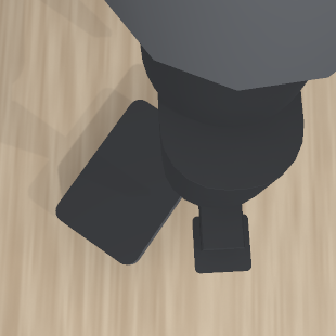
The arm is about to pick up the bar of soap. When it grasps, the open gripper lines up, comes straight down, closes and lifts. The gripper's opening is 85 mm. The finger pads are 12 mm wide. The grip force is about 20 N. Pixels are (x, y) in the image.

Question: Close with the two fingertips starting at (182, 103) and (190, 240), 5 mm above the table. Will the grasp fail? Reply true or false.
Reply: true
